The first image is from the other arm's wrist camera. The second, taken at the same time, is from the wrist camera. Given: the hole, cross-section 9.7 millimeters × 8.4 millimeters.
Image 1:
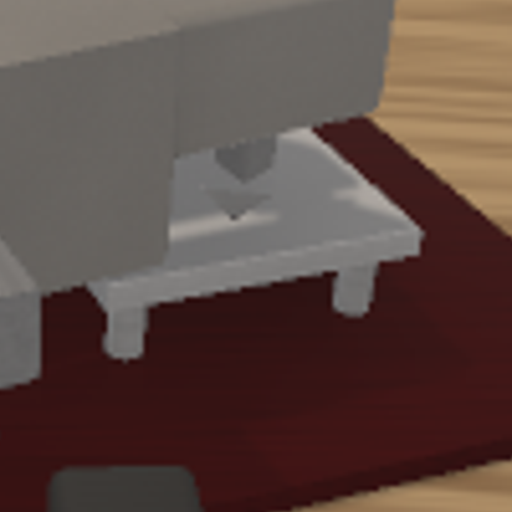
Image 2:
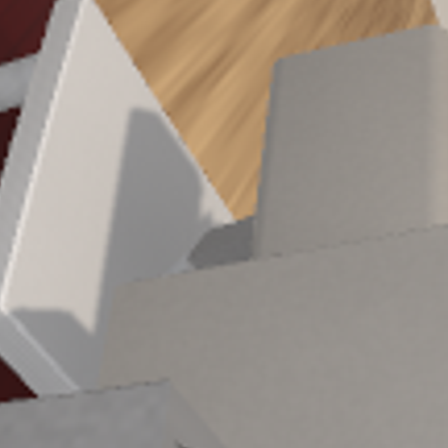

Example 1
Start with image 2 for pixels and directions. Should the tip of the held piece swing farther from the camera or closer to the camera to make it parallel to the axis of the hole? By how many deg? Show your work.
If it were straight, the held piece would be seen about 67° from end-on
It's seen about 67° from end-on
Its tail end leans 67 - 67 = 0°
=> 0°

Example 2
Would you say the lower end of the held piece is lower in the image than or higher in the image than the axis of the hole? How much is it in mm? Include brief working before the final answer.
Tip at (205, 262), hole at (180, 289)
Gap along the axis ≈ 3.7 mm
Pushed straight in, it lands at (176, 270)
Its miss has a component of 19.6 px up in the image
Scale that way ≈ 8.83 px/mm
Offset = 19.6 / 8.83 = 2.2 mm
=> higher, 2.2 mm
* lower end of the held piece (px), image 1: (244, 170)
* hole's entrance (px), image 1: (235, 201)
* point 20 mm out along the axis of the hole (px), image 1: (251, 67)
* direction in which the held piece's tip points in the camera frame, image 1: [-0.06, 0.89, 0.46]
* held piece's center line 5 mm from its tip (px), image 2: (244, 249)
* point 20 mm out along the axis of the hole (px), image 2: (344, 248)
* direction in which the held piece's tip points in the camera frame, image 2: [-0.92, 0.32, 0.21]
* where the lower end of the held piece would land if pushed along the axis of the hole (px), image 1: (241, 194)
